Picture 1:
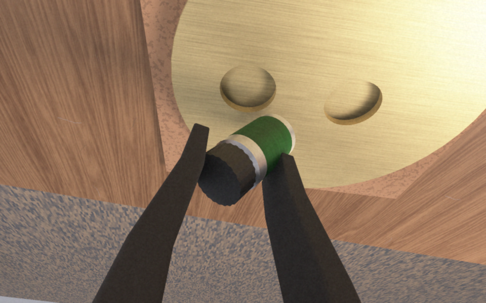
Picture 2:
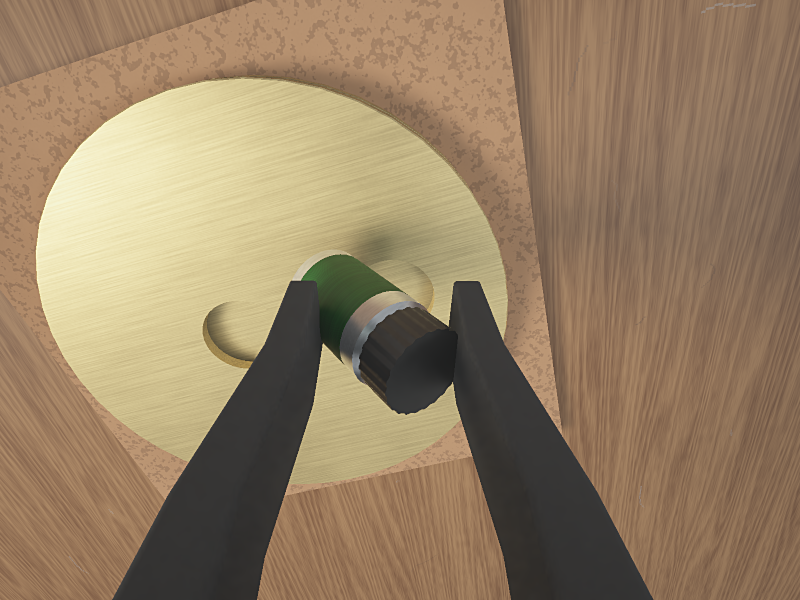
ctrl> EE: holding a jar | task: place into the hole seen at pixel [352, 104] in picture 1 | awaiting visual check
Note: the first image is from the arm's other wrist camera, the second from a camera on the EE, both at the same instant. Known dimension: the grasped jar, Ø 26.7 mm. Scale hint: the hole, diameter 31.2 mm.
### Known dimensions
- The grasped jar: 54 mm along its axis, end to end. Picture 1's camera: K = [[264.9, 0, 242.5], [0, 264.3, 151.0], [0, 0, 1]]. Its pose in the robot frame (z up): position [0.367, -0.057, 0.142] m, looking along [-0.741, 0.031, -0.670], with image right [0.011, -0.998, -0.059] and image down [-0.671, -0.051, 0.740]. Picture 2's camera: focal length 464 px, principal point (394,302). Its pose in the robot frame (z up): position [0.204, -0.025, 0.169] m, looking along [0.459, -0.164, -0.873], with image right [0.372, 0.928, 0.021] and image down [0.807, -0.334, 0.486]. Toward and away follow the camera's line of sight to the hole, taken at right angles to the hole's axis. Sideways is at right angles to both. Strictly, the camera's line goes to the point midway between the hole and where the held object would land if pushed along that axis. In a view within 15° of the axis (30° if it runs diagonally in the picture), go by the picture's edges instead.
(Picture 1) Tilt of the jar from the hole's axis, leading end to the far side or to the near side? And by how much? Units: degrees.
far side, 26.4 degrees
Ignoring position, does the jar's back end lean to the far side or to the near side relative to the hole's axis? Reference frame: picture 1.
near side
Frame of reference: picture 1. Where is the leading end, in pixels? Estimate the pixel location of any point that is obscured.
(275,134)
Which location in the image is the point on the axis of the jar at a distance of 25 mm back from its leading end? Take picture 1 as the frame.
(251,152)
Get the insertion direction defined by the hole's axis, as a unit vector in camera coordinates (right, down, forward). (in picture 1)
[0.06, -0.74, 0.67]
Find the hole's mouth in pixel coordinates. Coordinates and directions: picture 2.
(243,336)
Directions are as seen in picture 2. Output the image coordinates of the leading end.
(323,285)
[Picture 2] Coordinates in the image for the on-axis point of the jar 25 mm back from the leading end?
(364,320)
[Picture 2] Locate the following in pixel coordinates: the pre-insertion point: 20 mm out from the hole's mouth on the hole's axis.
(228,367)
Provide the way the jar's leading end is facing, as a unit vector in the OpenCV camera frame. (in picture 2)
[-0.58, -0.44, 0.68]
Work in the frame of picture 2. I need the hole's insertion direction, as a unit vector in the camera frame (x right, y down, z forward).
[-0.02, -0.49, 0.87]
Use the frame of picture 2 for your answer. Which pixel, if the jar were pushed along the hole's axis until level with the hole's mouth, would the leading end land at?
(328,268)
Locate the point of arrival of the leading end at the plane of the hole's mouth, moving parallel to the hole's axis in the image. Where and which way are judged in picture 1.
(274,119)
